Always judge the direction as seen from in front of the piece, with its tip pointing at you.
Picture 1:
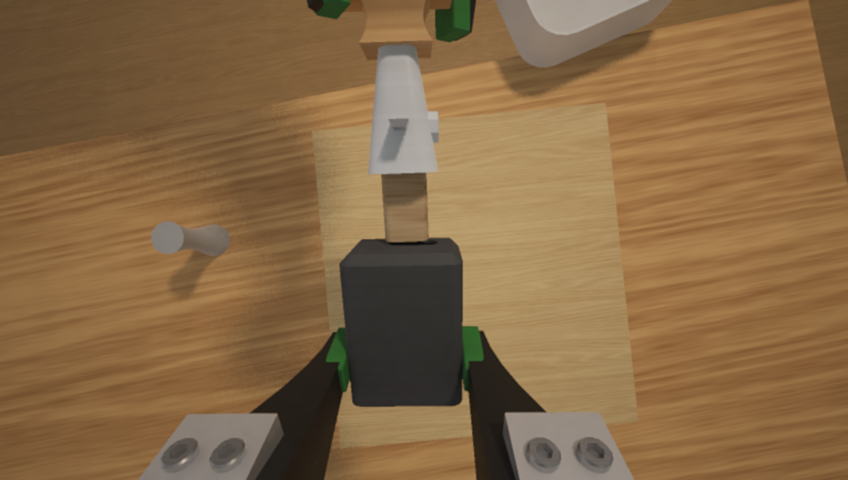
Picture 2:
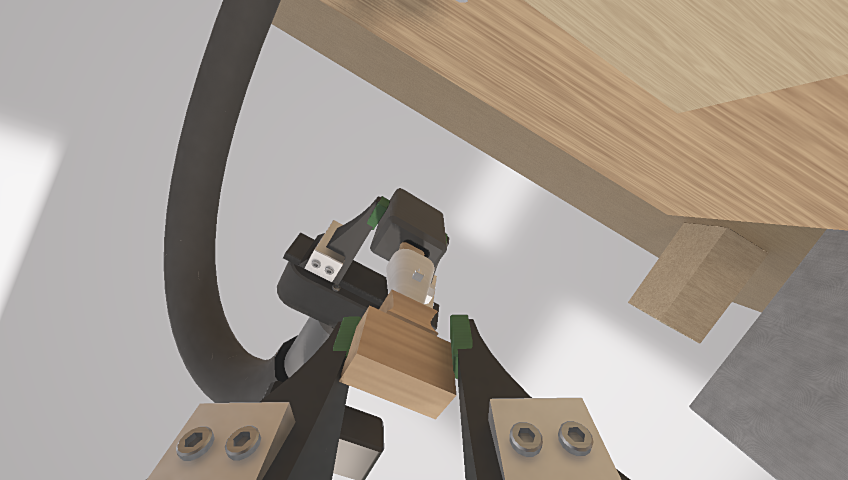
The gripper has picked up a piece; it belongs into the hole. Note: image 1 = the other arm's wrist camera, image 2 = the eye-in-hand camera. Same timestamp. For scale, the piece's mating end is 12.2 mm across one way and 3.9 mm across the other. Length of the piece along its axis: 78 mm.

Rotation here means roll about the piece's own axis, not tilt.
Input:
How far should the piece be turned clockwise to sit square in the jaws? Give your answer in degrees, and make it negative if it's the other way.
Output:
+31.5
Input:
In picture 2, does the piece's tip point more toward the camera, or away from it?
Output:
Away
